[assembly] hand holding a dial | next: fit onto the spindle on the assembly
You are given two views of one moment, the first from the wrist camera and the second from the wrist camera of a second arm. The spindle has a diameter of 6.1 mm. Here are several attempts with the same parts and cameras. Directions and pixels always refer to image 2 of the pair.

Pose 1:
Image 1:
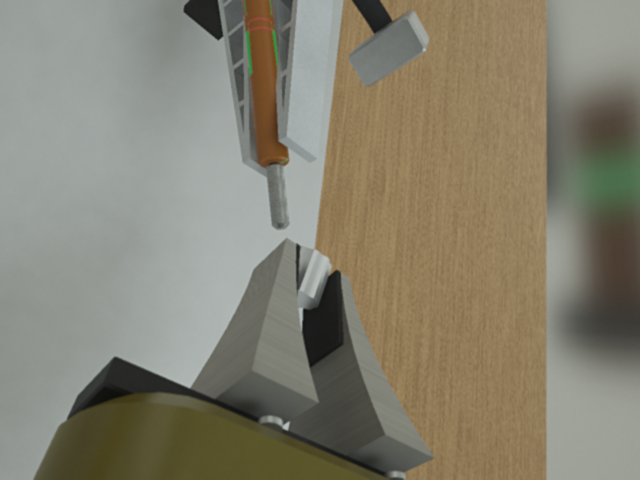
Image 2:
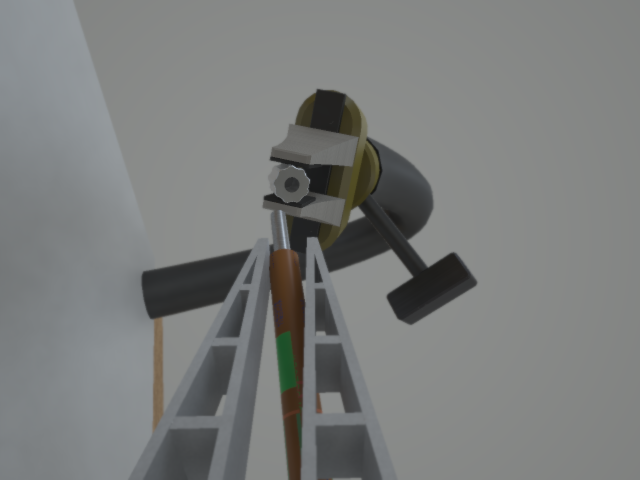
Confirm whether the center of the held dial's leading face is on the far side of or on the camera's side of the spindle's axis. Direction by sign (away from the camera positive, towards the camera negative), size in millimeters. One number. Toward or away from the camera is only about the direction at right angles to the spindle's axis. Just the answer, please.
-4.1
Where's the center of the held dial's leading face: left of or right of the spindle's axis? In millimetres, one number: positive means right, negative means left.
7.5
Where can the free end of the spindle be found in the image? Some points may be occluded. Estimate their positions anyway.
(277, 213)

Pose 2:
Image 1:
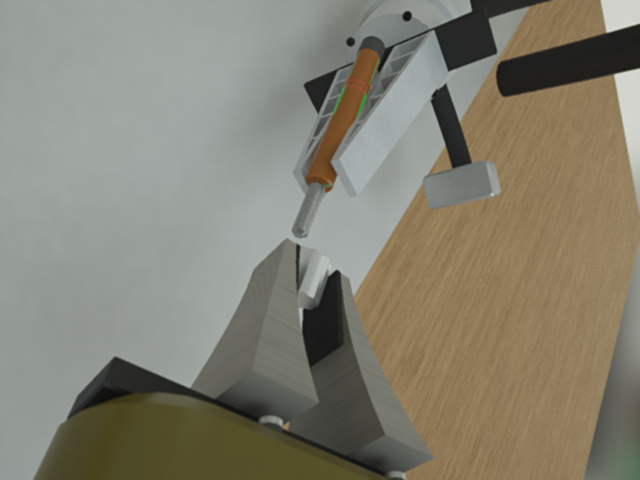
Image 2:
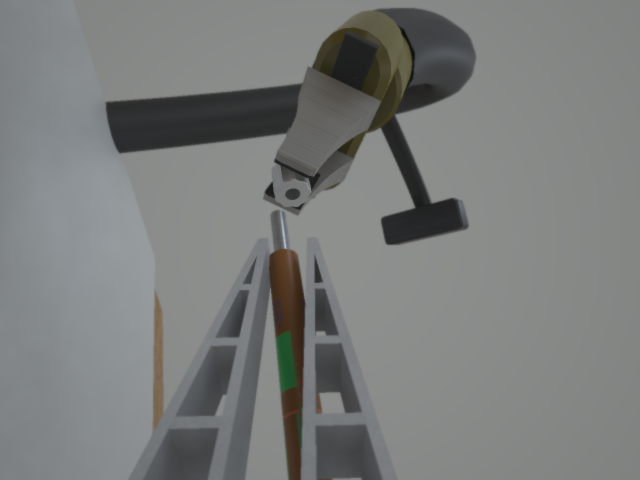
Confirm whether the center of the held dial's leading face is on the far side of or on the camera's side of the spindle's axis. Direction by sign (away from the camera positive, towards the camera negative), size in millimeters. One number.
-1.5
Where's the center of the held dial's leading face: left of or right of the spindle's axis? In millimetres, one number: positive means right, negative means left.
7.2
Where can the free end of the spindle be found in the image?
(277, 213)
